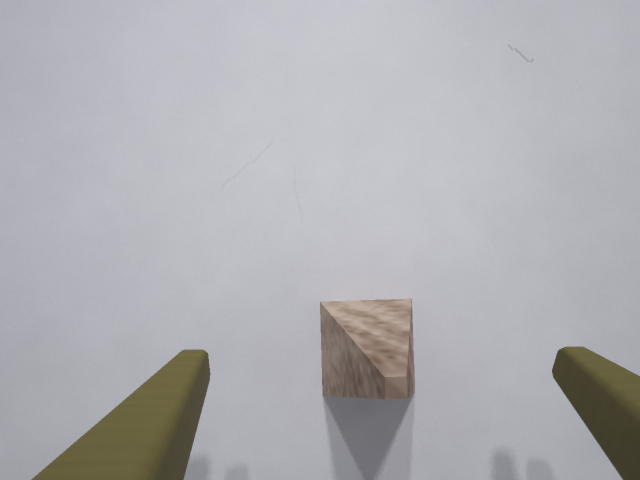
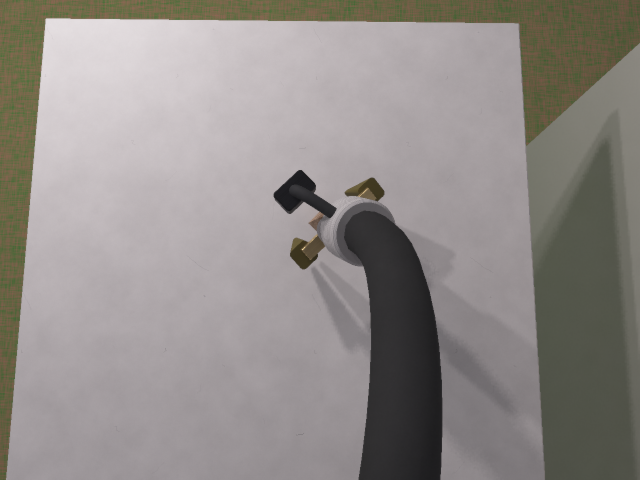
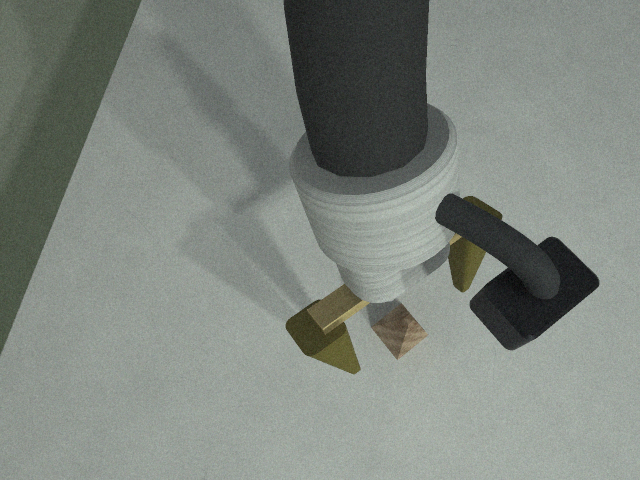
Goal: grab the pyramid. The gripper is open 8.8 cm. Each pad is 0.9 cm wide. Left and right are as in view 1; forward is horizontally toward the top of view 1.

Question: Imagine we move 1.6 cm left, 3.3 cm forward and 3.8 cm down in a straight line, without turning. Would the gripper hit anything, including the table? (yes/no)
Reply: yes
